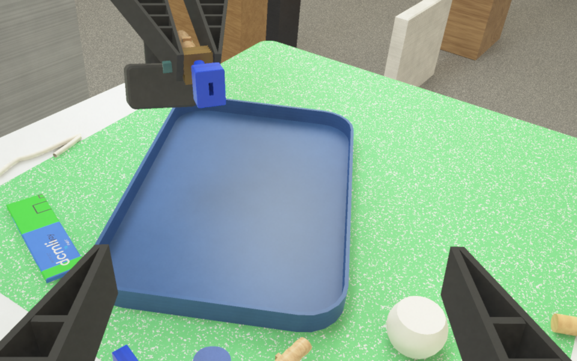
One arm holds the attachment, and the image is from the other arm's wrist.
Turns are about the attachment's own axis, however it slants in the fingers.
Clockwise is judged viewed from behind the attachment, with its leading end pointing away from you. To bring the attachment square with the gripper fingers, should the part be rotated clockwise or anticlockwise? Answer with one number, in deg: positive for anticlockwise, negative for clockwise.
4
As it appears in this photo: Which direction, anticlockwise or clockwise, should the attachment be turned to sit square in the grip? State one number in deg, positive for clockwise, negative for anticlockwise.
4
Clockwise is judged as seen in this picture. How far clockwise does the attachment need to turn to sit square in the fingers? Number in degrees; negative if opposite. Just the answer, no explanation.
4
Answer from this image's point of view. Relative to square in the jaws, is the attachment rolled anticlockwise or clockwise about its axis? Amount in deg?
4 degrees anticlockwise
